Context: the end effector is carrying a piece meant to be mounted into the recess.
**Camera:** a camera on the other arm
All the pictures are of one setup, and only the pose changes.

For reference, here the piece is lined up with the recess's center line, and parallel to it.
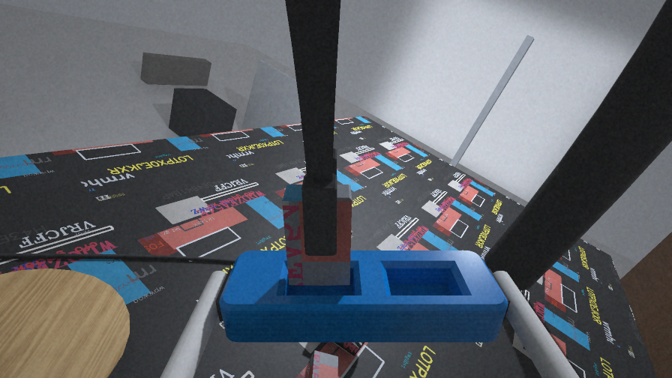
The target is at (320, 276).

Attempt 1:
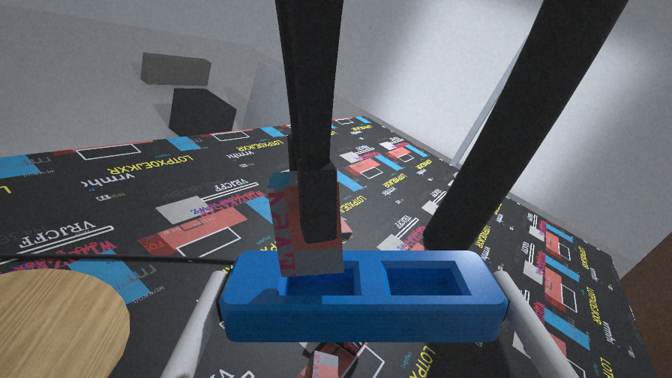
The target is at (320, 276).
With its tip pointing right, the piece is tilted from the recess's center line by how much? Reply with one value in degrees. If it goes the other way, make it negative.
3

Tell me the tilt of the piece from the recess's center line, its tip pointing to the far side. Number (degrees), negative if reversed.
-1

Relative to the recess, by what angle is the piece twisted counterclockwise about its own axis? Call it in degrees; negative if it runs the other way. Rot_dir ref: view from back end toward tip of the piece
3

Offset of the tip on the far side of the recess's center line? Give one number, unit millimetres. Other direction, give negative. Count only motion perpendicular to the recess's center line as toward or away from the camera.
-0.7

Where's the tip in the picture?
(313, 266)

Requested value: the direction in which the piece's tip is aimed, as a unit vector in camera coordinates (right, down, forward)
[0.06, 0.90, 0.44]

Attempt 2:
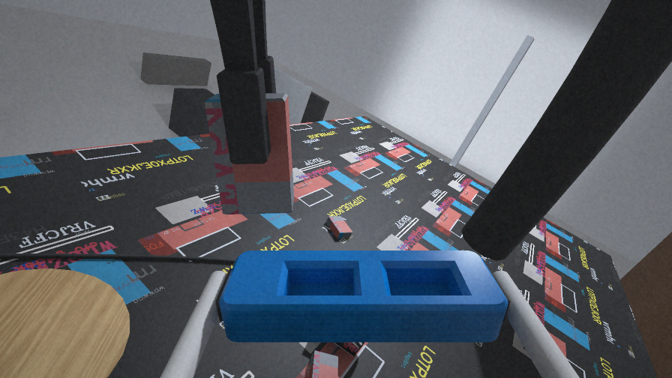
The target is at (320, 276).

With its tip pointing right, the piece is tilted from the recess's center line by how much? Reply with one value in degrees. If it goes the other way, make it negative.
0

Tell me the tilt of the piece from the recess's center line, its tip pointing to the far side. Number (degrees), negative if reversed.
-2

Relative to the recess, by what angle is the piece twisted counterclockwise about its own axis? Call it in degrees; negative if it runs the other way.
3

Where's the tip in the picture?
(260, 207)

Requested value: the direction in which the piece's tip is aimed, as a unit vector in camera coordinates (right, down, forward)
[0.00, 0.91, 0.42]

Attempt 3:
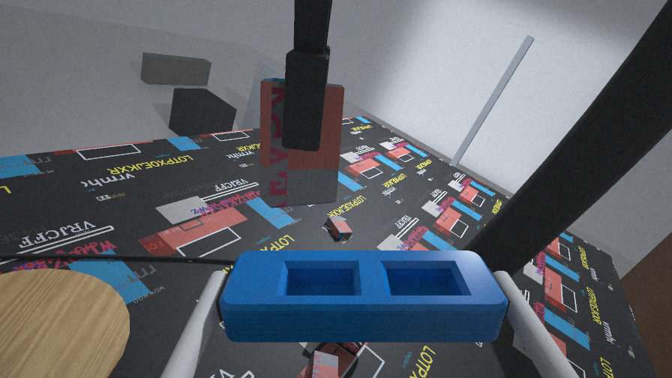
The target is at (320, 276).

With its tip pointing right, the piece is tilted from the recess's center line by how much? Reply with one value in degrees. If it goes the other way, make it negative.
-5

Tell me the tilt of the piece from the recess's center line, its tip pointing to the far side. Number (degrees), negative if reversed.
-12

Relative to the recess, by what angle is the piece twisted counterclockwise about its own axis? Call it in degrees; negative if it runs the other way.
27

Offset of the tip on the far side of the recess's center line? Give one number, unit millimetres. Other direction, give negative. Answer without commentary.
-3.4

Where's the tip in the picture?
(297, 201)

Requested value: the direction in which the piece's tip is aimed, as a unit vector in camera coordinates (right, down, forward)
[-0.07, 0.97, 0.25]

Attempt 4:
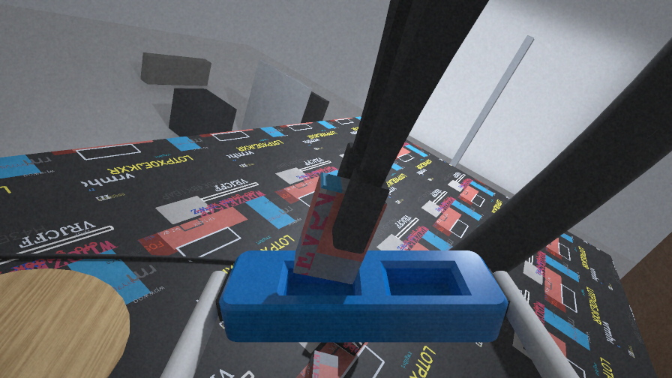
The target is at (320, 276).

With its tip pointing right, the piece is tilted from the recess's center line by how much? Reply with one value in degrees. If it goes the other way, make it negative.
-17

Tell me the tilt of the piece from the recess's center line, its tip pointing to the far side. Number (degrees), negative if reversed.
1

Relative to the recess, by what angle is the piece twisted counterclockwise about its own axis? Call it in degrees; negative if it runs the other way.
3

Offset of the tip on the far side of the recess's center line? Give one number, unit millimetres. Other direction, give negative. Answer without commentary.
-0.3

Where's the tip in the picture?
(322, 269)

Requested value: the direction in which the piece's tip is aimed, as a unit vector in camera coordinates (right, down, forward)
[-0.30, 0.85, 0.43]

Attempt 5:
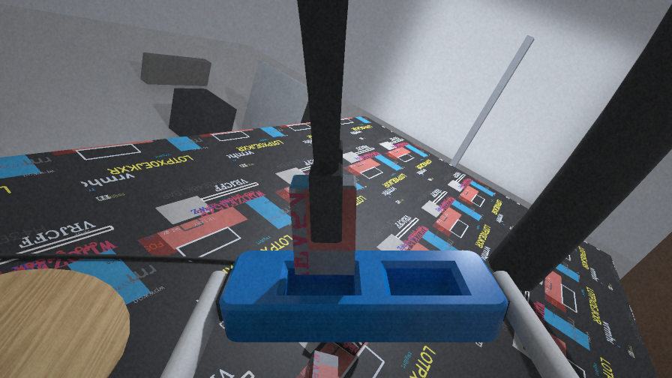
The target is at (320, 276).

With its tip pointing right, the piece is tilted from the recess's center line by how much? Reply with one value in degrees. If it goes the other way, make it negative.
0

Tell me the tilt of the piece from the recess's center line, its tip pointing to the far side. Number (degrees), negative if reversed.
-2

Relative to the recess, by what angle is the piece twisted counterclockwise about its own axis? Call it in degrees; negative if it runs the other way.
-1

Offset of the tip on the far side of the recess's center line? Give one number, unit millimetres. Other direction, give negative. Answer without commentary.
3.0

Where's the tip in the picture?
(325, 266)

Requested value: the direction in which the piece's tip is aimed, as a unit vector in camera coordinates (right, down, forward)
[0.00, 0.91, 0.42]

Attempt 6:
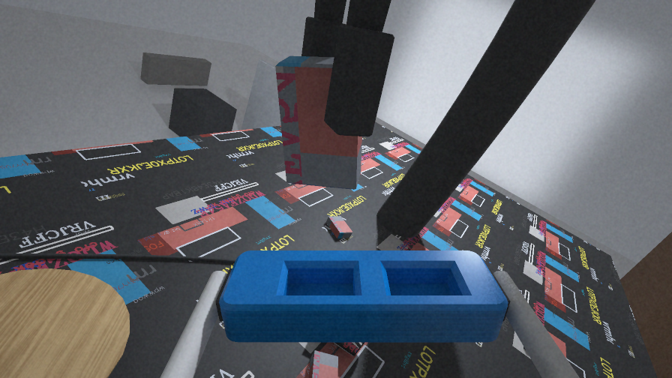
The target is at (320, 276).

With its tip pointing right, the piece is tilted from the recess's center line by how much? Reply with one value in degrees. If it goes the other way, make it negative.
1

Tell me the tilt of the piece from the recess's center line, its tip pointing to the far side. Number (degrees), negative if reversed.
4

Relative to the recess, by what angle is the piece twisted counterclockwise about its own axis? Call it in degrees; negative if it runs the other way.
-11

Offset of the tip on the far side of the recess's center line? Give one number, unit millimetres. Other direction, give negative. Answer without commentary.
-0.1

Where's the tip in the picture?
(324, 179)

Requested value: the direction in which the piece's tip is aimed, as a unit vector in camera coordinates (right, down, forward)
[0.01, 0.85, 0.52]
